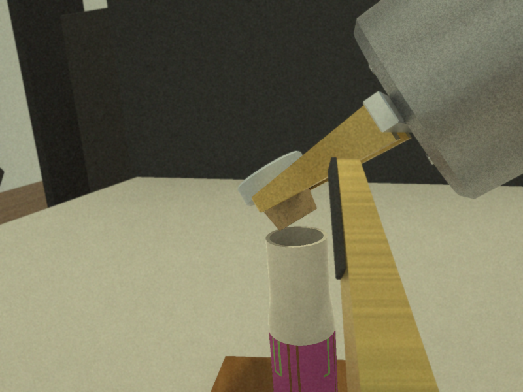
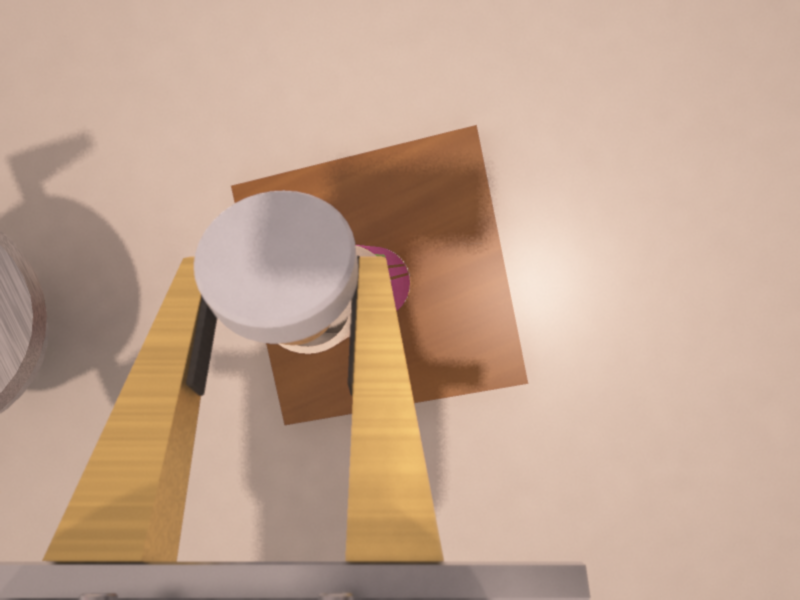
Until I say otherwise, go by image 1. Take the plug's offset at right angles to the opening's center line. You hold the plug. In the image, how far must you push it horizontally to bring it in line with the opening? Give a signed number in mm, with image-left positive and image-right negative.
+1 mm
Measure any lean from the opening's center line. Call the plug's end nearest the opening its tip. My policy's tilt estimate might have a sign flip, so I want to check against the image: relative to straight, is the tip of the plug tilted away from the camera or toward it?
The tip is tilted toward the camera.
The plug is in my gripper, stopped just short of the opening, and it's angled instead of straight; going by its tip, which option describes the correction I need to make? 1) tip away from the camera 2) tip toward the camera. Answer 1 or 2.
1
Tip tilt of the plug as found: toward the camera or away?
As found, the tip is tilted 18° toward the camera.
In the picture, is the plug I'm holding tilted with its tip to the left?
No
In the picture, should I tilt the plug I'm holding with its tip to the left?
Yes
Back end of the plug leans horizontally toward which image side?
Left
